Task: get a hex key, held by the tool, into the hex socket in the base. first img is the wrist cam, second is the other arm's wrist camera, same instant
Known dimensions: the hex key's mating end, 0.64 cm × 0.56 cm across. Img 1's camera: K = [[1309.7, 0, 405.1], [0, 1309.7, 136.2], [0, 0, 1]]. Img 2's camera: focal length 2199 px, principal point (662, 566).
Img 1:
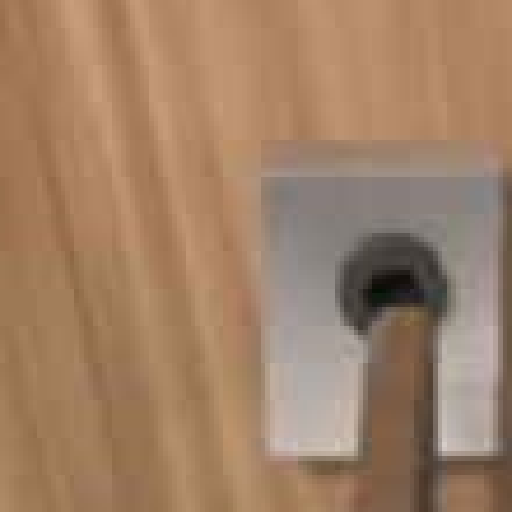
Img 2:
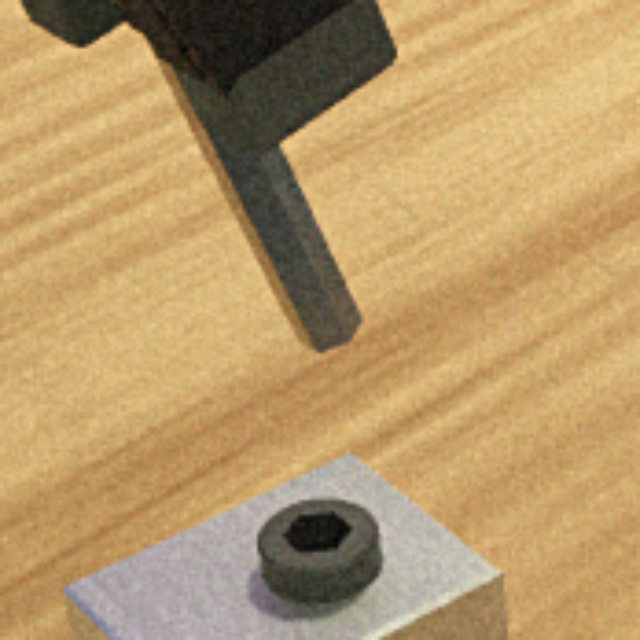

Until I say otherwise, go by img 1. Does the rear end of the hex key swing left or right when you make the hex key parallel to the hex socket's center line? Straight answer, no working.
Right
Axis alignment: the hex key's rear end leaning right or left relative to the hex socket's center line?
Left
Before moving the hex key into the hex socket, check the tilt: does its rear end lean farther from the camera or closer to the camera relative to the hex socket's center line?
Farther
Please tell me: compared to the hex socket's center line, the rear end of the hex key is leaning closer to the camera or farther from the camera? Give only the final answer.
Farther
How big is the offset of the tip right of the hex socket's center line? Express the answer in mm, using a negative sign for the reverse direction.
0.6
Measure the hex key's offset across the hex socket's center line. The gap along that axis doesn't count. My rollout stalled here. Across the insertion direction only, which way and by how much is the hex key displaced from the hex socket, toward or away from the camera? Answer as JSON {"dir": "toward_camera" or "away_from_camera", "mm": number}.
{"dir": "toward_camera", "mm": 4.6}
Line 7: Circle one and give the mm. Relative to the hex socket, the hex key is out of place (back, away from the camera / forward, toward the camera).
Forward, toward the camera, 4.6 mm
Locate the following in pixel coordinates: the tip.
(402, 330)
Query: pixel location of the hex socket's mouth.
(393, 296)
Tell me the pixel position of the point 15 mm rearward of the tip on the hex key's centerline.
(397, 442)
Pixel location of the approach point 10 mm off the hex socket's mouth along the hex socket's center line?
(396, 331)
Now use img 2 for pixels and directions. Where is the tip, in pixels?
(332, 333)
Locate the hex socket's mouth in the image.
(317, 532)
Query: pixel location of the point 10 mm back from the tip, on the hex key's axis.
(291, 250)
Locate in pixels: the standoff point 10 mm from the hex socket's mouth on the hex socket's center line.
(304, 450)
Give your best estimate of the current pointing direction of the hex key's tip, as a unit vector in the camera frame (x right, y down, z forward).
[0.26, 0.67, 0.69]
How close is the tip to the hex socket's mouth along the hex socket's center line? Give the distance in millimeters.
21.2 mm
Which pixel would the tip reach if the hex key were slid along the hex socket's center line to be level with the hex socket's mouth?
(358, 514)
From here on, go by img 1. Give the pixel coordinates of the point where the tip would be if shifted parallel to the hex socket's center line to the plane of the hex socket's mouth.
(395, 255)
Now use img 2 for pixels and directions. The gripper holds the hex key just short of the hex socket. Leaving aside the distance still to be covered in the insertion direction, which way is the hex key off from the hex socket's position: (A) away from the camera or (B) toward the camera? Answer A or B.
A
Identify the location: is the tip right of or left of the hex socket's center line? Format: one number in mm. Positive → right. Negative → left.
4.2
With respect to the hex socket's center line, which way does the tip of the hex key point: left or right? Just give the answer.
Right
